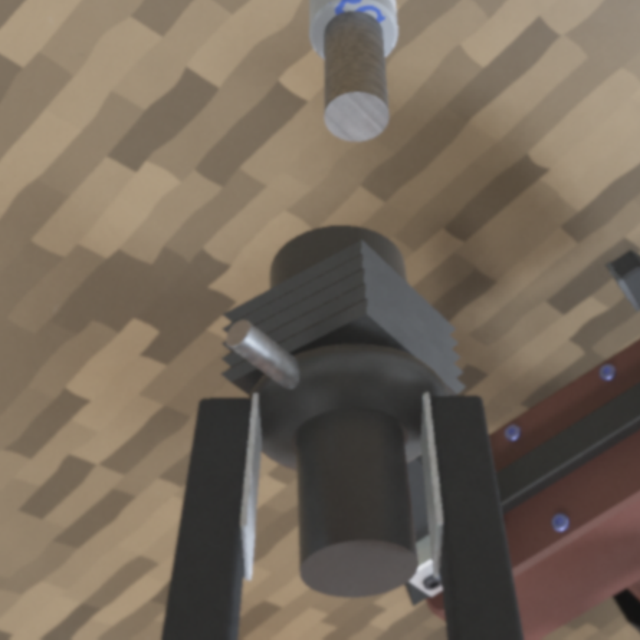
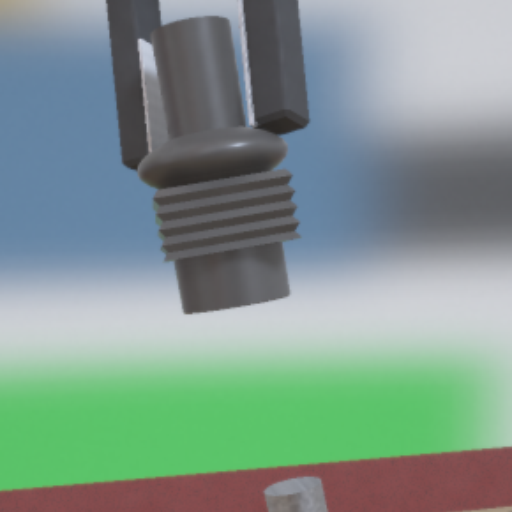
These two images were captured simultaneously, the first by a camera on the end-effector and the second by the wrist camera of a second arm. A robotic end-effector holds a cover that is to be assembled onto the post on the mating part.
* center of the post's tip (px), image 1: (356, 117)
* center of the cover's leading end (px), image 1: (337, 271)
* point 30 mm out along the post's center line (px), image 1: (361, 233)
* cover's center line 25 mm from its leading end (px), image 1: (346, 397)
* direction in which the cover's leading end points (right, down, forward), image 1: [-0.07, -0.71, 0.70]
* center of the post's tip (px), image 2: (292, 486)
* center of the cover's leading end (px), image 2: (236, 304)
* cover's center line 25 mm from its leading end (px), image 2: (215, 176)
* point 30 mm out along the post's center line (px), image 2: (262, 345)
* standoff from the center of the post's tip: 0.0389 m
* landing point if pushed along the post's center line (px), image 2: (276, 486)
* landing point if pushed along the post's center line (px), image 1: (335, 116)
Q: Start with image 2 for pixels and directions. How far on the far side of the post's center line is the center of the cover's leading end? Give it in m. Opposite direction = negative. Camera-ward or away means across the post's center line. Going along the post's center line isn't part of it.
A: +0.0023
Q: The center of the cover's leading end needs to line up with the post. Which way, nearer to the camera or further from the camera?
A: nearer
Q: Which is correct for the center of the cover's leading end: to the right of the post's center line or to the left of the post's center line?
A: left
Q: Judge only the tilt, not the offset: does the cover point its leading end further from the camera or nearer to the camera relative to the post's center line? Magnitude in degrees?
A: 0°
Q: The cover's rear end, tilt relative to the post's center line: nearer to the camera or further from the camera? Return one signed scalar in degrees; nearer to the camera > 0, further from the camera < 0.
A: 0
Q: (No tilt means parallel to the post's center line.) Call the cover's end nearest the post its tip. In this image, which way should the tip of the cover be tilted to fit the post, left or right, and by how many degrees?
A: Right, 3 degrees
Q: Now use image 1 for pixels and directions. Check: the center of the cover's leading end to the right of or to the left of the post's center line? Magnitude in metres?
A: 0.0041 m left
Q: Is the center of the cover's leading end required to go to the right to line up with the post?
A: yes
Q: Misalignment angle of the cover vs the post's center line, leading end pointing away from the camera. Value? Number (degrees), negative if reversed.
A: +1
